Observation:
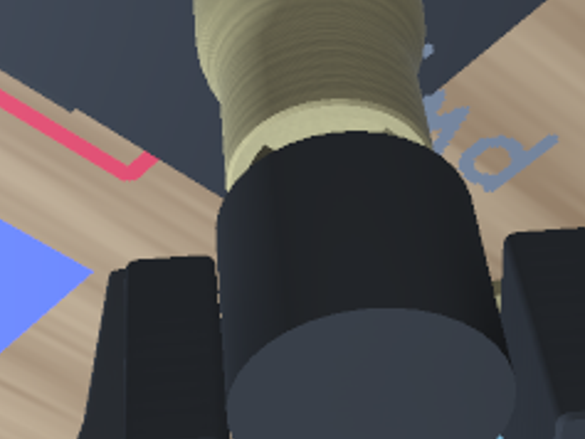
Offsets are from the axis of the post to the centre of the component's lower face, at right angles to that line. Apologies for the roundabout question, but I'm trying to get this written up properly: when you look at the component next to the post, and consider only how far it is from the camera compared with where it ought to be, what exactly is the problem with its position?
It's too far from the camera

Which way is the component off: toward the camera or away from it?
Away from the camera, 0.8 mm.

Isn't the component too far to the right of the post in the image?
Yes

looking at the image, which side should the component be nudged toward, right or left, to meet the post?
left

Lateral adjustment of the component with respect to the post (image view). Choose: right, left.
Left
